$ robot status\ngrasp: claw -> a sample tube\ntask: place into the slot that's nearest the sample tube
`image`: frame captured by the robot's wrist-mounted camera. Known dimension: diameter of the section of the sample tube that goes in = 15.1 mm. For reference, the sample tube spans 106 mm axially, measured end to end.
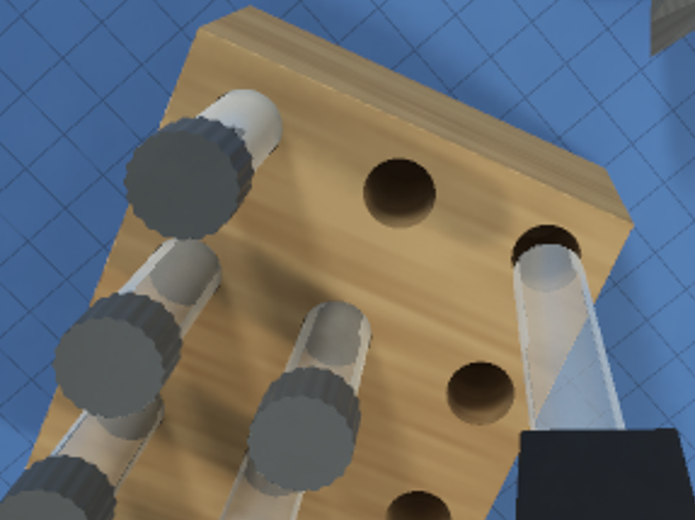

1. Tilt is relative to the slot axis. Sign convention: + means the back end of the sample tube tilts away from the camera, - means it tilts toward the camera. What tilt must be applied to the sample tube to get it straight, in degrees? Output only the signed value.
-6
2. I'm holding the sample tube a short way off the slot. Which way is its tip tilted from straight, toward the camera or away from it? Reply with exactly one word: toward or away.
toward
